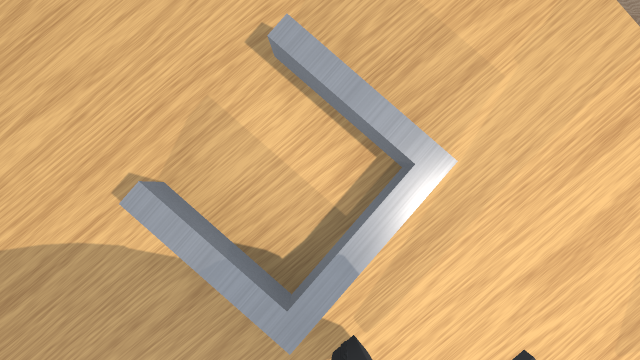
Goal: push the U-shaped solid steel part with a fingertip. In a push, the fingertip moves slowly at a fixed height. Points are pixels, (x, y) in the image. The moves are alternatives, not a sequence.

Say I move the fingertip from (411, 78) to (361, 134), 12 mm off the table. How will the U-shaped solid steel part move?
It slides along with almost no turn.

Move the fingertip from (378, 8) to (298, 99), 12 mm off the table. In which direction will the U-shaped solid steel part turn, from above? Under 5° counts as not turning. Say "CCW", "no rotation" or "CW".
CCW

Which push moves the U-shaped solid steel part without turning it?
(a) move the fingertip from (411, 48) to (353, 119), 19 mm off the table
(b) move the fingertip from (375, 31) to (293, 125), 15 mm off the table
(a)

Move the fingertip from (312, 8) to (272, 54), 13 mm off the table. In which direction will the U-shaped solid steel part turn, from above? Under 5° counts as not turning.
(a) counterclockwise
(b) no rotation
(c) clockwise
a

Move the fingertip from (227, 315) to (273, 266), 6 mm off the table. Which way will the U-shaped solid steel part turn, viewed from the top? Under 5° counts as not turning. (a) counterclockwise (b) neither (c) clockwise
b
